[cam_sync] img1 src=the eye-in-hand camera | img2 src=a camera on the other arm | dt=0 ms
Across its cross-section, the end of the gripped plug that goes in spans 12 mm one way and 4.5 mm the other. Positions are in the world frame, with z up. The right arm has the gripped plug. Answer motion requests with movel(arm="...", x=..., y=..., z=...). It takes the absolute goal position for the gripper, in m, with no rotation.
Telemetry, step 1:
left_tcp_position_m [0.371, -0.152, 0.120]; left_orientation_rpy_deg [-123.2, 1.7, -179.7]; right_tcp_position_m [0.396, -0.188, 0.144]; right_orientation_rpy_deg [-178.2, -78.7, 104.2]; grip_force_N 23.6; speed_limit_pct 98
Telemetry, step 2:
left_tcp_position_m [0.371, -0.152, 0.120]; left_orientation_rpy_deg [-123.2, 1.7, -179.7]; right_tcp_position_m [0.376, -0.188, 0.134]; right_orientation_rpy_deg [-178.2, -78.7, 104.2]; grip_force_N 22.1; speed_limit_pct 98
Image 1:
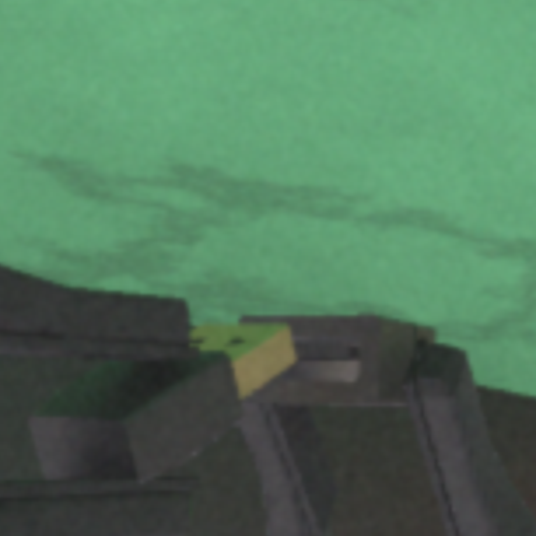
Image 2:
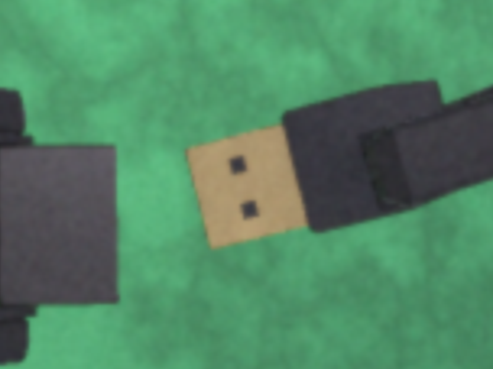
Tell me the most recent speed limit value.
98%
